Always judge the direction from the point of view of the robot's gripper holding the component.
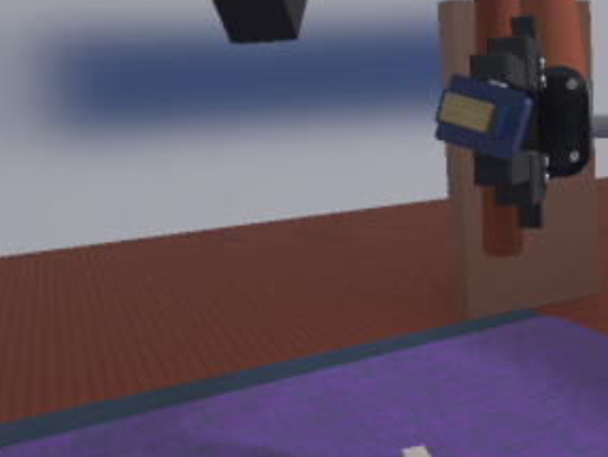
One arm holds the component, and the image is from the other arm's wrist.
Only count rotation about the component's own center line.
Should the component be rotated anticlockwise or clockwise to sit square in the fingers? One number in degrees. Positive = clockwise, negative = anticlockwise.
19
